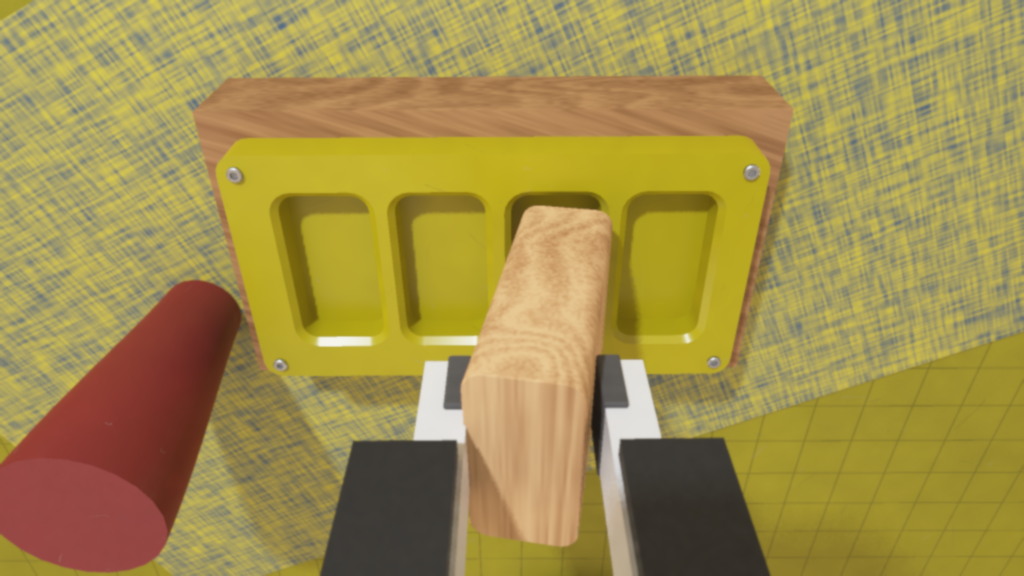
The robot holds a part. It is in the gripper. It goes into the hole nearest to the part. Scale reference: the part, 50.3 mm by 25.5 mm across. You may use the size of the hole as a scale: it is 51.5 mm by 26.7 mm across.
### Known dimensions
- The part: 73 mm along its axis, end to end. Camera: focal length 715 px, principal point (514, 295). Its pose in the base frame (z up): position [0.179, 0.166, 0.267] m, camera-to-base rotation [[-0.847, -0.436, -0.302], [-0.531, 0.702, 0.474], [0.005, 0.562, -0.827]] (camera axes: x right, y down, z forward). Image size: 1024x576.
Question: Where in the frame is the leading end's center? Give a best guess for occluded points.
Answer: (564, 283)

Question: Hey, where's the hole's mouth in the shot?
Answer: (554, 273)

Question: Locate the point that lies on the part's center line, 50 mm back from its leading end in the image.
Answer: (539, 395)

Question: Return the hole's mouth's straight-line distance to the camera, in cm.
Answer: 22.0 cm

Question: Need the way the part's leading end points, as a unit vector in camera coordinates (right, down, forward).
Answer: [0.18, -0.56, 0.81]

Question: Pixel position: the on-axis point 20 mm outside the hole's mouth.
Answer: (558, 311)

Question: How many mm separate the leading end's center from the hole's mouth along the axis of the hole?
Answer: 8 mm

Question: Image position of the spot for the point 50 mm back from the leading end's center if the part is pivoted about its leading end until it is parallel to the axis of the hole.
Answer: (577, 397)

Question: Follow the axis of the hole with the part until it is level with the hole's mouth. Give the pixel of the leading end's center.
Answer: (563, 269)

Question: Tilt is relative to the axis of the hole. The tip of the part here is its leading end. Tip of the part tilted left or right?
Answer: Right

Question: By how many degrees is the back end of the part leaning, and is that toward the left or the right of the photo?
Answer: 11°, toward the left.

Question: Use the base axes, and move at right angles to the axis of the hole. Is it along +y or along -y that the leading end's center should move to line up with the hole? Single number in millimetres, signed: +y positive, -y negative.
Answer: 2

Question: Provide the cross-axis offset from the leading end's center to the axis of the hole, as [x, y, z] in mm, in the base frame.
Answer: [1.4, 2.5, 0.0]

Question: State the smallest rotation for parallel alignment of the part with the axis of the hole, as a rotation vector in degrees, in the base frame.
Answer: [6, -9, 0]

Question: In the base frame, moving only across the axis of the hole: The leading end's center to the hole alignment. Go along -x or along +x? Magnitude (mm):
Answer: +x, 1 mm

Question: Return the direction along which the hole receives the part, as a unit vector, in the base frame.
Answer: [0.00, 0.00, -1.00]

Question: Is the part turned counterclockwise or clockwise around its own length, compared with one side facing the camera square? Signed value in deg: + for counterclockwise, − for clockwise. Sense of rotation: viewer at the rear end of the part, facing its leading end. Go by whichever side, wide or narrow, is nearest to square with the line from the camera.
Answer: 9
